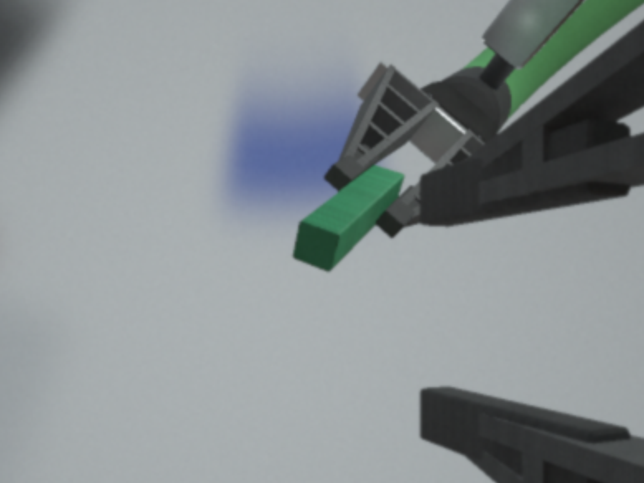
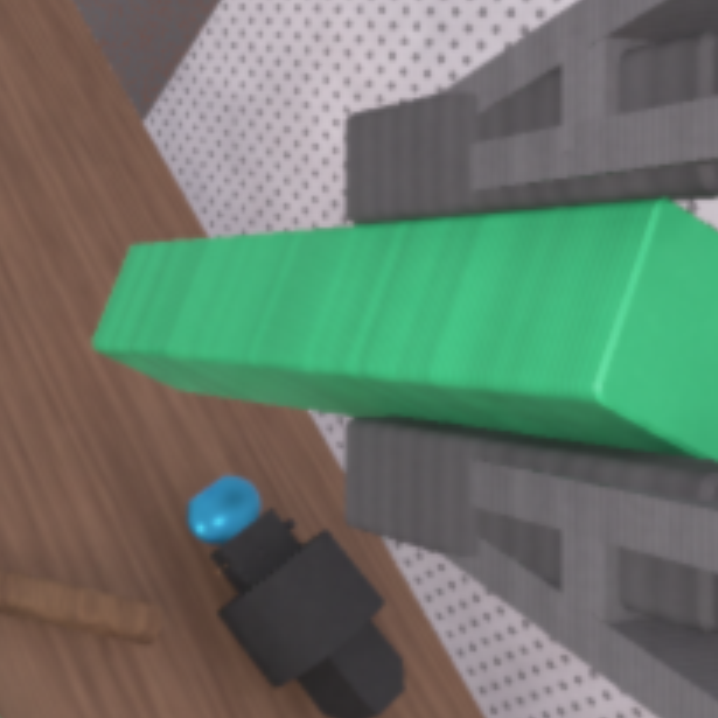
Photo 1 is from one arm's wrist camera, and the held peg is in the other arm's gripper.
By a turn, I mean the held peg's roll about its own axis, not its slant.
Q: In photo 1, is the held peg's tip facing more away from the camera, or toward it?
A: Toward
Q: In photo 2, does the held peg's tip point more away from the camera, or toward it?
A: Away
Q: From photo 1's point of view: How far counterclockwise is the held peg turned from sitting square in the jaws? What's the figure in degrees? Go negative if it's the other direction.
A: 24
